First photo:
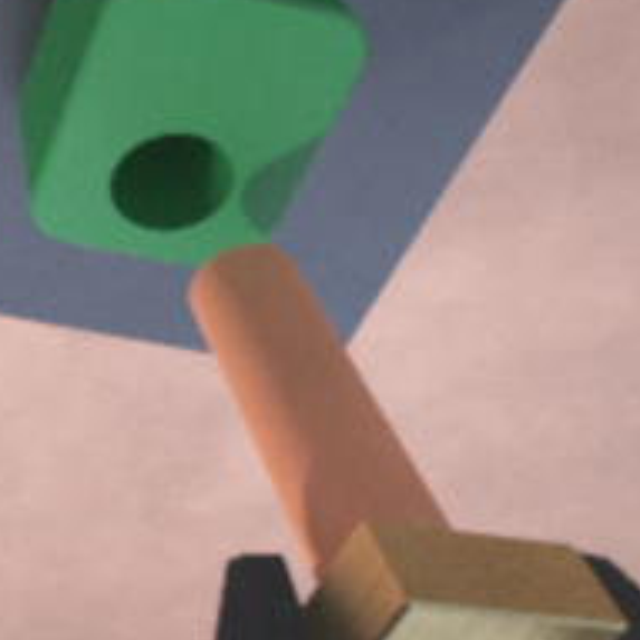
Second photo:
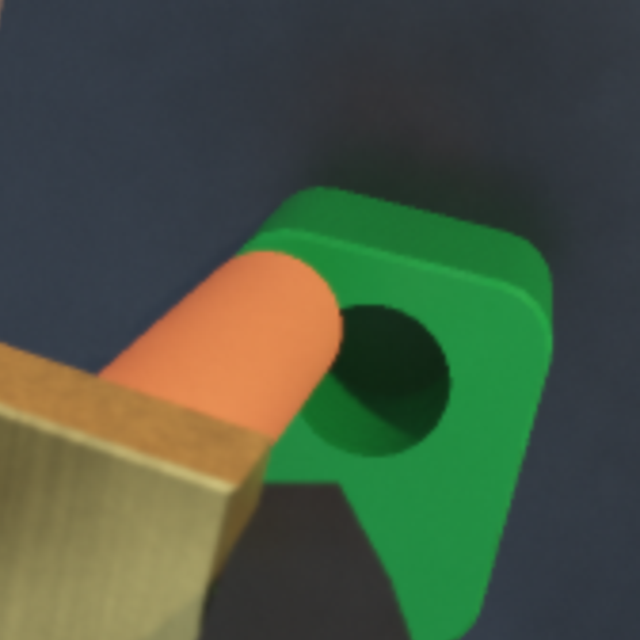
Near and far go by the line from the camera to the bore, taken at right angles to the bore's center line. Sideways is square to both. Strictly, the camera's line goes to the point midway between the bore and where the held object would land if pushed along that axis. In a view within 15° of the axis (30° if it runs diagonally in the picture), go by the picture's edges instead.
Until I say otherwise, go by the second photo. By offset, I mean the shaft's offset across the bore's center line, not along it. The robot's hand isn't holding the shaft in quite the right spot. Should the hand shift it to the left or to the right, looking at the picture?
It should shift it to the right.
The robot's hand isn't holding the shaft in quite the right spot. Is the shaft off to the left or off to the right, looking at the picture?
It's off to the left.
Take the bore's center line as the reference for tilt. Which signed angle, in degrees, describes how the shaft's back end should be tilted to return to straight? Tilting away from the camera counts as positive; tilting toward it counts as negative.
-4°
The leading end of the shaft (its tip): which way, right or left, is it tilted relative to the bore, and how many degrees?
Right, 4°
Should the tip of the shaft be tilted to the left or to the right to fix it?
The tip should be tilted to the left.
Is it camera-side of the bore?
Yes.
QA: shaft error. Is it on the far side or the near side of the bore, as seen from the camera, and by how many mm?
Near side, 5 mm
